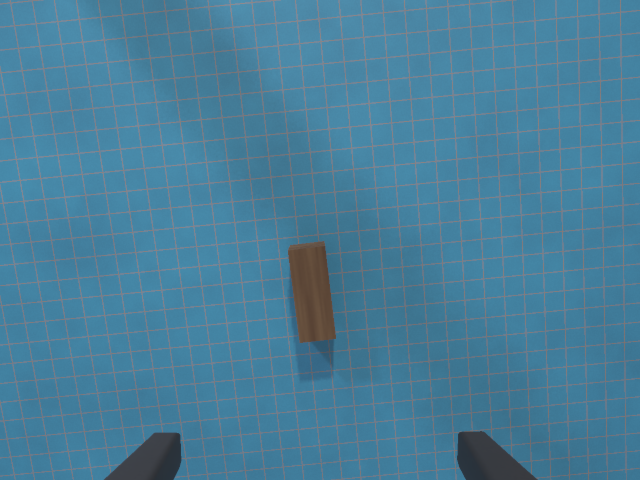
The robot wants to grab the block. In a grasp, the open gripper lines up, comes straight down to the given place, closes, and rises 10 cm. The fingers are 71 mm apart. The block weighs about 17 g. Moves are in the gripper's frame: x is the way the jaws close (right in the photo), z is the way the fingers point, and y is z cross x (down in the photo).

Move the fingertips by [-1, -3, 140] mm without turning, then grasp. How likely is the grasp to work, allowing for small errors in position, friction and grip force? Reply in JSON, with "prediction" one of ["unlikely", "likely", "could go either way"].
{"prediction": "could go either way"}

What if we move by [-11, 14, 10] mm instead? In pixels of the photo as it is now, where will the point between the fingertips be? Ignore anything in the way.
[280, 472]
